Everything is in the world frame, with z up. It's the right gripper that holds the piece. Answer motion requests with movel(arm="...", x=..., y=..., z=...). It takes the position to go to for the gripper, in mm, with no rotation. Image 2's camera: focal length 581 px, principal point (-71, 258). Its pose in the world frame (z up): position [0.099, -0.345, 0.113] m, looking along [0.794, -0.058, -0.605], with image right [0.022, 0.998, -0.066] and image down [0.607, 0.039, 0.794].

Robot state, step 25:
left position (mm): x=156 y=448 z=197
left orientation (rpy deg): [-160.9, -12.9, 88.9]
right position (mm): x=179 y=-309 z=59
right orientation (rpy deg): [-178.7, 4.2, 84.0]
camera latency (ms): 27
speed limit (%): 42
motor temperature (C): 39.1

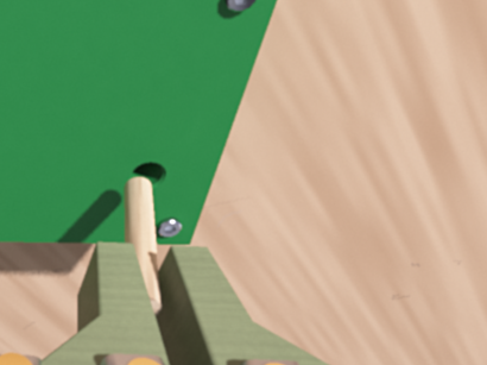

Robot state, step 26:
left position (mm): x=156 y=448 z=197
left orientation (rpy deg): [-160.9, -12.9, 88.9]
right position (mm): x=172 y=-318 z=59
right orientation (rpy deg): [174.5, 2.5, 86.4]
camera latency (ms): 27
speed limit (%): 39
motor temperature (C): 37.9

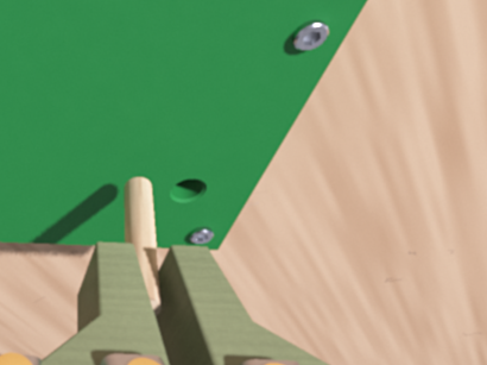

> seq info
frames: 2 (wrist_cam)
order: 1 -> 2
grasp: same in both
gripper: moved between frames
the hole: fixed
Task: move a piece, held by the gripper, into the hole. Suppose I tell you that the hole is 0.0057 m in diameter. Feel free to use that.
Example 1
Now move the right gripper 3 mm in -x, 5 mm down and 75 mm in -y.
movel(arm="right", x=169, y=-393, z=54)
